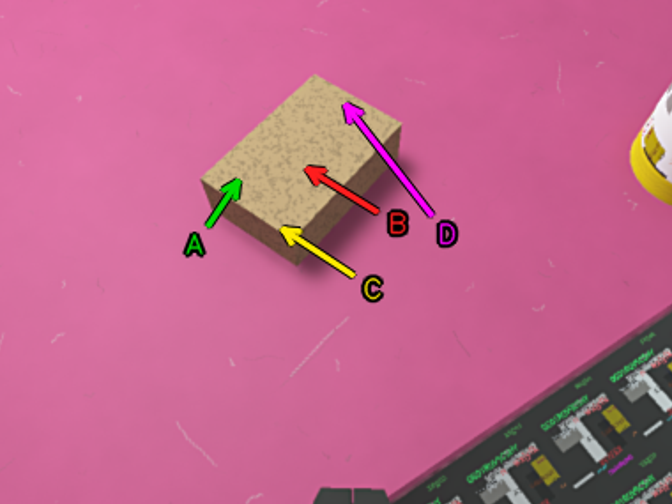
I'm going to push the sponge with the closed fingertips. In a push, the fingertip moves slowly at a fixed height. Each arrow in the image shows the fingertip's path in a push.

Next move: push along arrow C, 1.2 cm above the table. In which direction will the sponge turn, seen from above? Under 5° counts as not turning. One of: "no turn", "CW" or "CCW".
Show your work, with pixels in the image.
The push goes from (352, 274) to (283, 229).
In the image, it goes mostly left.
The center of mass is at (306, 166).
The push's line passes below the center of mass.
Pushing left, below the center of mass, turns it clockwise.
Answer: CW
